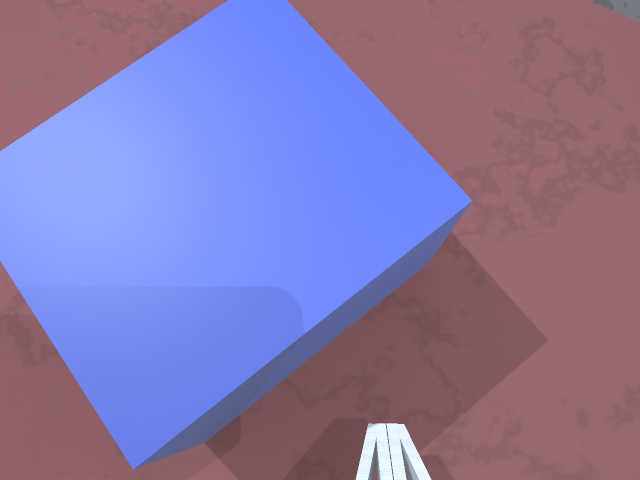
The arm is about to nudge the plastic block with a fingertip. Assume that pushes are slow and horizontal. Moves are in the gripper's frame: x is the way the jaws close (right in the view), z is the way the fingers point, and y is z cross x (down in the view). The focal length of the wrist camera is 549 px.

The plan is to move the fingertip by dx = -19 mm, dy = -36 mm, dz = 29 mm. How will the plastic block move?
It slides, and turns counterclockwise by about 20° (seen from above).
